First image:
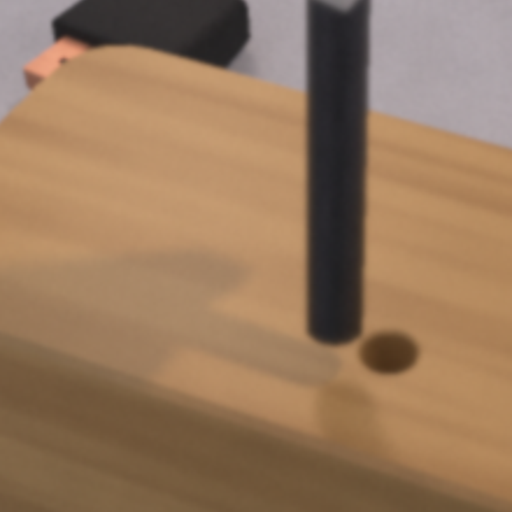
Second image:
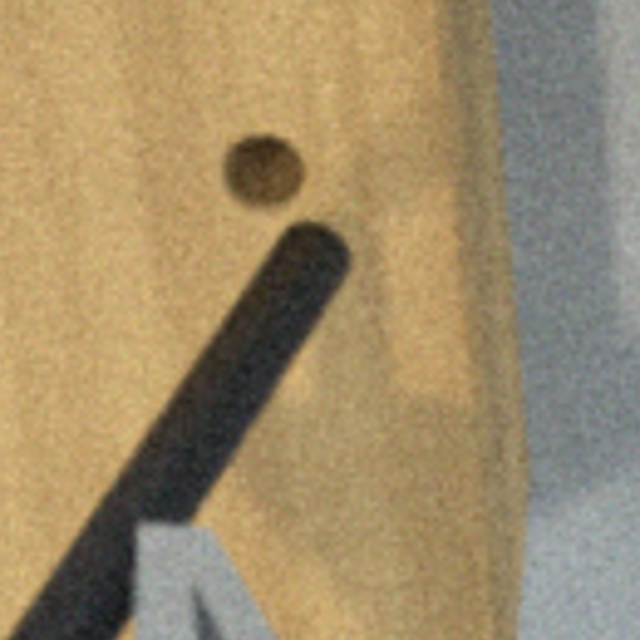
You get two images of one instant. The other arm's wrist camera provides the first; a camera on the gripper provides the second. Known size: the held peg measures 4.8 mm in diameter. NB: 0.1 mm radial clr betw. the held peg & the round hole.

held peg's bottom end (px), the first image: (334, 335)
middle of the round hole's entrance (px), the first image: (388, 351)
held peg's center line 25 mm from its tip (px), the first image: (338, 43)
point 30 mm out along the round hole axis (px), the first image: (389, 56)
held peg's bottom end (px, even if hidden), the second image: (318, 249)
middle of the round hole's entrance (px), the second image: (264, 173)
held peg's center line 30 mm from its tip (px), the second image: (111, 565)
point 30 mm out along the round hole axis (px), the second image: (190, 441)
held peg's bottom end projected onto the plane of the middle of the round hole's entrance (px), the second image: (324, 221)
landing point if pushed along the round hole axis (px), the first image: (335, 365)

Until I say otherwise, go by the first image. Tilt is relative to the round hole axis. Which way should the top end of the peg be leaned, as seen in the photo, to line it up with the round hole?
Left

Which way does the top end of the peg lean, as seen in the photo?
Right

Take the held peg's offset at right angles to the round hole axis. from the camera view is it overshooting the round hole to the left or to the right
to the left

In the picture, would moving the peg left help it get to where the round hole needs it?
No

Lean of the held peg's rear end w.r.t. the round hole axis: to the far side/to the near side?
far side

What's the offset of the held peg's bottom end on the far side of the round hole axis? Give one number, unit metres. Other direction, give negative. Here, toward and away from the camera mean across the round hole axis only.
-0.0016

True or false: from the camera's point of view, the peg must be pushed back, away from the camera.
True
